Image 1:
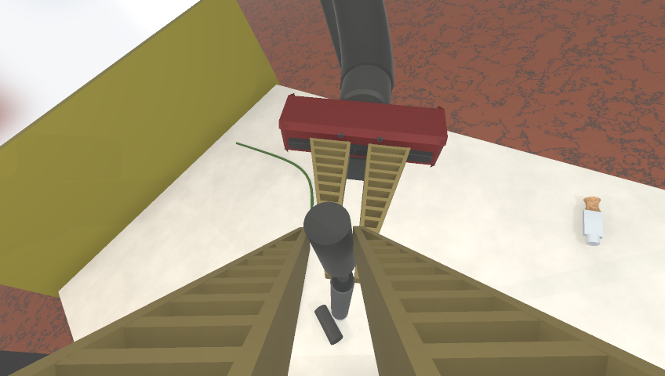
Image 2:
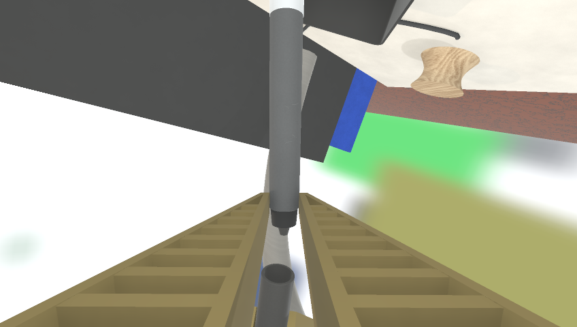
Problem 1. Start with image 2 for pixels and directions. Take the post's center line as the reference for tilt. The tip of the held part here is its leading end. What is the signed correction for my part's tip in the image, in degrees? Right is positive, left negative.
-6.3°
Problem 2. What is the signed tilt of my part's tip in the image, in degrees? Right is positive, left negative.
6.3°
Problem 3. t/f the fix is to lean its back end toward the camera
true
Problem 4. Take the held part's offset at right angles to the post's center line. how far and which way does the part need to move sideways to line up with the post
3 mm right
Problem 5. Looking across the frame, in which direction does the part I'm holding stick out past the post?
To the left.
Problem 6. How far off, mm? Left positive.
3 mm
